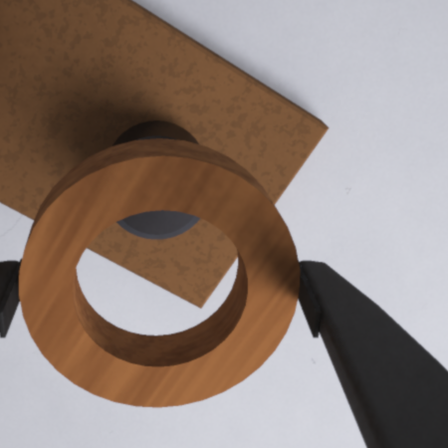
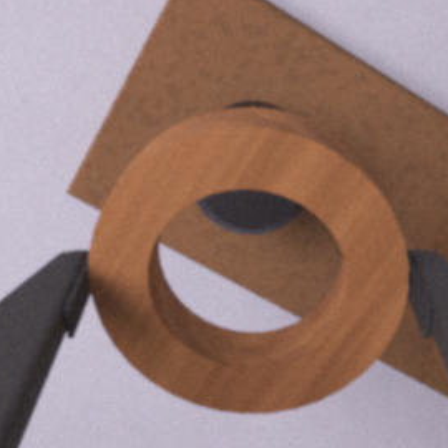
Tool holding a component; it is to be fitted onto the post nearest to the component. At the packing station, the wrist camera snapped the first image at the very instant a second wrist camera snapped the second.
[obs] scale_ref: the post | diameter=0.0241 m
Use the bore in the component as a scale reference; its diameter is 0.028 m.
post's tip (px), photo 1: (157, 192)
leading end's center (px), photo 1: (157, 265)
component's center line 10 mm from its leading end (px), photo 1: (160, 292)
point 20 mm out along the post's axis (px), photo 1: (158, 226)
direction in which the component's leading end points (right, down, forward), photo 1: [-0.05, -0.43, 0.90]
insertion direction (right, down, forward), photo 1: [-0.01, -0.43, 0.90]
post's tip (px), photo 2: (251, 182)
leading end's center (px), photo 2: (250, 252)
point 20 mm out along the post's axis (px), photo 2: (250, 222)
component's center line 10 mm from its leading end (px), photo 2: (247, 282)
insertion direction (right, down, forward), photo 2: [0.01, -0.43, 0.90]
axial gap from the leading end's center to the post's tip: 34.9 mm
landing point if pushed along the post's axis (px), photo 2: (252, 176)
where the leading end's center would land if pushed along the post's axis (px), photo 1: (155, 197)
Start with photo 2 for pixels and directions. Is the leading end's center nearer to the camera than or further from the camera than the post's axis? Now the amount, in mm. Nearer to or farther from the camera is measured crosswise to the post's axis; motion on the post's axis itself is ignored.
nearer, 1.3 mm
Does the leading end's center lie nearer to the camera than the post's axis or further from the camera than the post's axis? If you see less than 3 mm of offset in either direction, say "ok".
ok
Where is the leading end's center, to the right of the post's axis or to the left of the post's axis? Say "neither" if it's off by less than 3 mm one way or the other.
neither
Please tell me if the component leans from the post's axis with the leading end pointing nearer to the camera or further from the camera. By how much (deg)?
nearer, 0.1°
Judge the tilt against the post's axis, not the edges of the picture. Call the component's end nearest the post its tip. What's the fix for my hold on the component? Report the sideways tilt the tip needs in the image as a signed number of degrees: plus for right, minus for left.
-2.3°
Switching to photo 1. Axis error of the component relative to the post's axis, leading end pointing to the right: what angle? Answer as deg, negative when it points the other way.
-2.3
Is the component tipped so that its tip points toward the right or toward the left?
Its tip points toward the left.
